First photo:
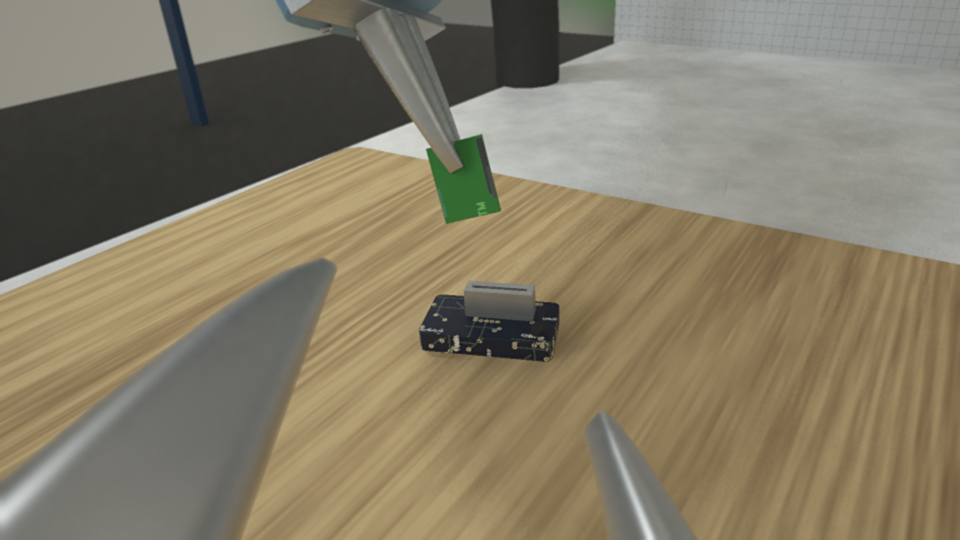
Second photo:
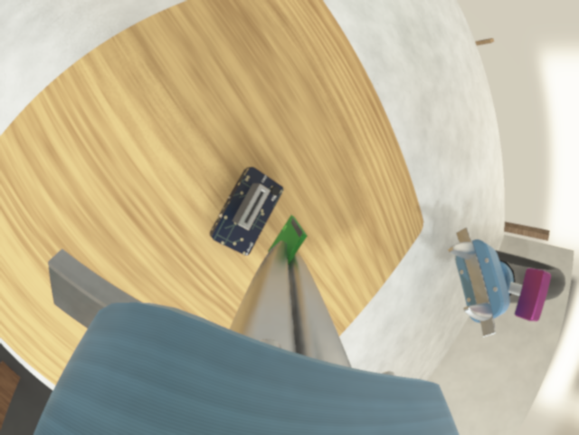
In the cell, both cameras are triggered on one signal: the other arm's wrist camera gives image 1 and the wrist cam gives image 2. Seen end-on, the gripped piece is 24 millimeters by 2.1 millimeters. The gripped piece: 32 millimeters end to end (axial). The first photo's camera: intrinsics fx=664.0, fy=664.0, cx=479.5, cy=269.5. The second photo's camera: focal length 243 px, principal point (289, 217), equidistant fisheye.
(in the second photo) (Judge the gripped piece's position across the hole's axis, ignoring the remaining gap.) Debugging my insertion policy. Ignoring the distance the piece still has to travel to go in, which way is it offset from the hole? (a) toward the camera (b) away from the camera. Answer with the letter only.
b

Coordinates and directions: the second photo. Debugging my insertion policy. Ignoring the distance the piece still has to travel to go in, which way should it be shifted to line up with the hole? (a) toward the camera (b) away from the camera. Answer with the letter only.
a

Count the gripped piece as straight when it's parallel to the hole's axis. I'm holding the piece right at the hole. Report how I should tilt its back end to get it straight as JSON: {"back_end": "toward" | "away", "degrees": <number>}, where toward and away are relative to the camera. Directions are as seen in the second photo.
{"back_end": "away", "degrees": 17}

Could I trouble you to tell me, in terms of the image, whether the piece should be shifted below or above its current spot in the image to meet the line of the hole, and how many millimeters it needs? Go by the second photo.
Above, 9.3 mm

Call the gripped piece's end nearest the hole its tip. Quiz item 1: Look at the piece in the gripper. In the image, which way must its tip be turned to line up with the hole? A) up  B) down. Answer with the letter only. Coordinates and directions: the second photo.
B
